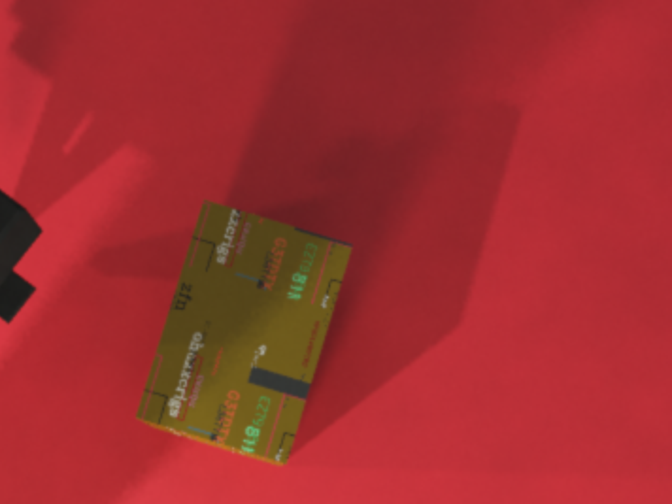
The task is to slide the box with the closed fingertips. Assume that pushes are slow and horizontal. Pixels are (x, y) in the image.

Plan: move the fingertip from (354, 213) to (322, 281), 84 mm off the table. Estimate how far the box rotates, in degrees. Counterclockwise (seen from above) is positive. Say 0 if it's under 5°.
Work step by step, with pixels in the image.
In the image, it goes mostly down.
The center of mass is at (244, 343). Projected to the push's height, it's at (244, 334).
The push's line passes right of the center of mass.
Pushing down, right of the center of mass, turns it clockwise.
Answer: -10
